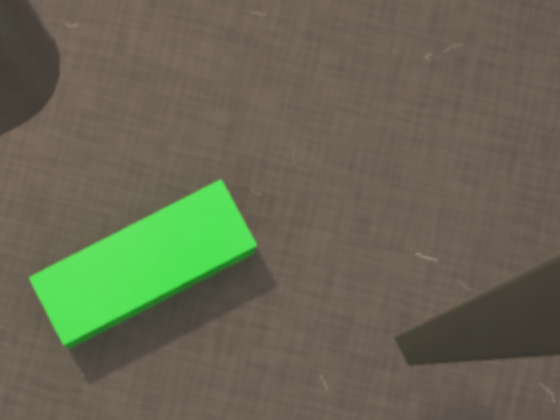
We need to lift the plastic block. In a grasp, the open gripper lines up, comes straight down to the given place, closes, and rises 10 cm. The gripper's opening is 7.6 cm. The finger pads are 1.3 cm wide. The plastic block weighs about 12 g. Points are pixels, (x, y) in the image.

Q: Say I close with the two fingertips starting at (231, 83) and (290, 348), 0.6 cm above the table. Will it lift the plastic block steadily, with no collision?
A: No
